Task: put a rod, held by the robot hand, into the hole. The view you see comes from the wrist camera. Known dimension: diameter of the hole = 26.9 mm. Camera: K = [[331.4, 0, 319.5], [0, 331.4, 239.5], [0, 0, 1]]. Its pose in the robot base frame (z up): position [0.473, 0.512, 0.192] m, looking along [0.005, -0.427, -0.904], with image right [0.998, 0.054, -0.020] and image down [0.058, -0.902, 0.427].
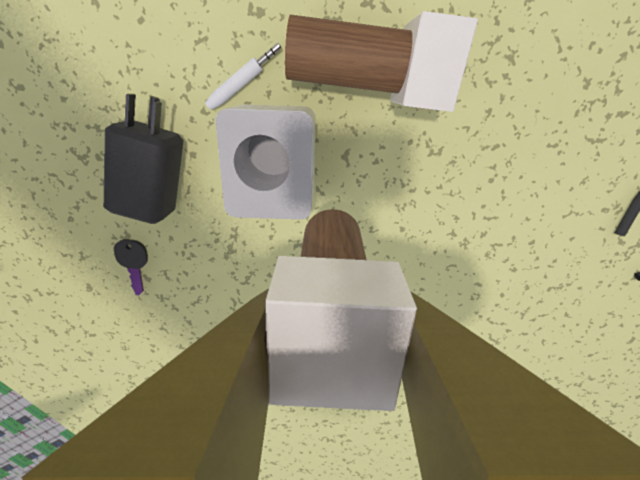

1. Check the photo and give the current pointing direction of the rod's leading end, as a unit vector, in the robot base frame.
[0.00, 0.00, -1.00]

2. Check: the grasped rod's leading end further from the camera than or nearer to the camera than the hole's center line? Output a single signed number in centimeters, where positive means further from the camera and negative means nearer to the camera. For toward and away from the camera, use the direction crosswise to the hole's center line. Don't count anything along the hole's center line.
1.80

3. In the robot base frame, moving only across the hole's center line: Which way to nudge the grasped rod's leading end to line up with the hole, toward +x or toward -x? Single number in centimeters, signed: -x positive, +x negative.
3.52

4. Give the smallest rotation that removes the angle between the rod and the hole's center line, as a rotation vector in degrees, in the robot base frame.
[0, 0, 0]

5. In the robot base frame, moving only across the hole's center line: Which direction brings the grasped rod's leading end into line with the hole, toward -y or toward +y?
+y

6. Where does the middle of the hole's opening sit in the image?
[261, 163]

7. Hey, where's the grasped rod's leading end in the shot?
[332, 235]

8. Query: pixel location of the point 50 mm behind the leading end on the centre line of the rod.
[334, 300]

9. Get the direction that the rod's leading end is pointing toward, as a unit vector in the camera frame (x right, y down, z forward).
[0.02, -0.43, 0.90]

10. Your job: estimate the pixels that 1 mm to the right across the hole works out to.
2.1

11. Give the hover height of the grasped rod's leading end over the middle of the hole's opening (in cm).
1.96 cm

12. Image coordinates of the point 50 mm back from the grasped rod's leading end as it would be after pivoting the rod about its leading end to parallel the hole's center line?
[334, 300]

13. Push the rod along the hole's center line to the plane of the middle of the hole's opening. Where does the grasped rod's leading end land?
[331, 219]
